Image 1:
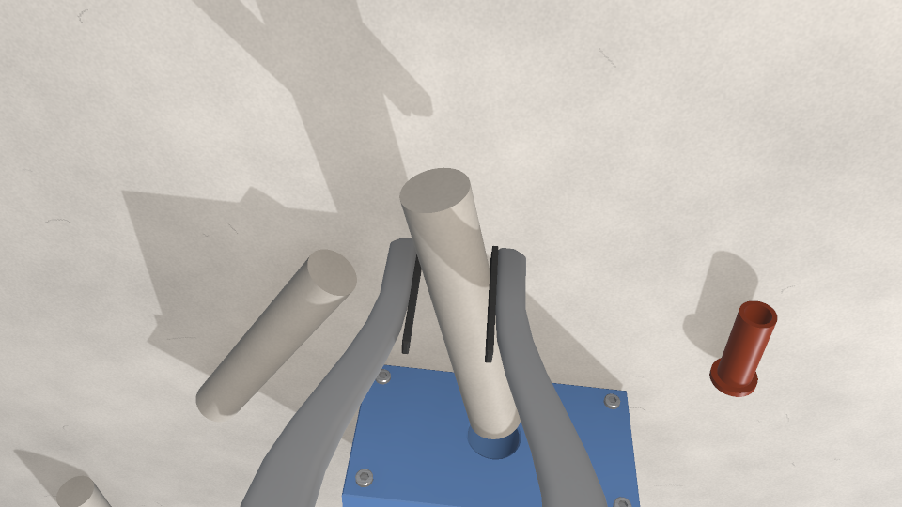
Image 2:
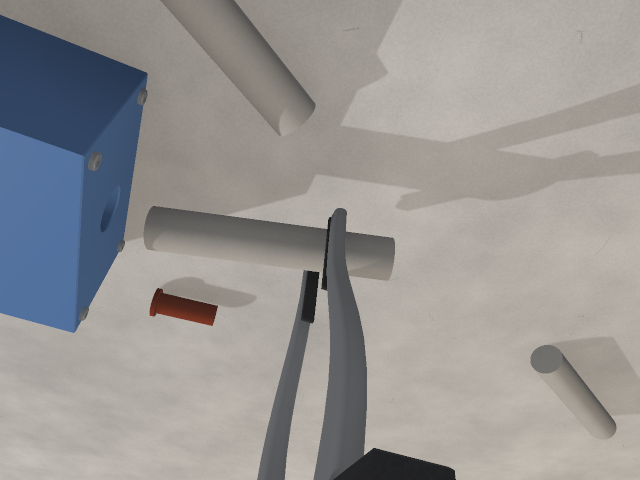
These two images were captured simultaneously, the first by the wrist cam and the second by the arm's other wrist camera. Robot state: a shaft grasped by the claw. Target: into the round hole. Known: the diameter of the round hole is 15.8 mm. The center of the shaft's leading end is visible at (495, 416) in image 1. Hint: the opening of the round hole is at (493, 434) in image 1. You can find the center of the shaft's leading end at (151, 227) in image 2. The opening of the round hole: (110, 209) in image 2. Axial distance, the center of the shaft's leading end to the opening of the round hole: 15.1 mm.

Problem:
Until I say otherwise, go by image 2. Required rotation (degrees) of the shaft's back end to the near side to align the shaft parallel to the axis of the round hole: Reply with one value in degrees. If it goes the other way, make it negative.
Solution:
-11
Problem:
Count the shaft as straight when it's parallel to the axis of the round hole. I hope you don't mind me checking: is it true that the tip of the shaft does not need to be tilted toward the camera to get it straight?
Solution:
No
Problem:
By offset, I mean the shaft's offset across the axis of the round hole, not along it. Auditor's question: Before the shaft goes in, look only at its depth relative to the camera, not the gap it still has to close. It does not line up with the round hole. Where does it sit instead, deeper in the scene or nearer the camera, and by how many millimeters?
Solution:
Nearer the camera, 3 mm
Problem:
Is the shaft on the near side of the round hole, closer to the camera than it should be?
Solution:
Yes
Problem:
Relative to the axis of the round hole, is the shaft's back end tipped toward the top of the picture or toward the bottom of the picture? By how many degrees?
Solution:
11 degrees up
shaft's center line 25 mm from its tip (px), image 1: (480, 361)
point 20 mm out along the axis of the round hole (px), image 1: (501, 397)
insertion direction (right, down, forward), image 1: [-0.07, 0.71, 0.70]
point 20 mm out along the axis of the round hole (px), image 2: (168, 228)
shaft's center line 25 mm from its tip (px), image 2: (224, 237)
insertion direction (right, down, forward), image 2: [-0.92, -0.32, -0.21]
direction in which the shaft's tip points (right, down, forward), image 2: [-0.99, -0.13, -0.03]
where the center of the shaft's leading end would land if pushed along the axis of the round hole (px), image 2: (107, 213)
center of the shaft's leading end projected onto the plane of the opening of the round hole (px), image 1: (489, 443)
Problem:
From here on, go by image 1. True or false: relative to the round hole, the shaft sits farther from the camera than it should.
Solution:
False
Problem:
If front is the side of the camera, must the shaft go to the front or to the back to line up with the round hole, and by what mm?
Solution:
To the back, 3 mm.
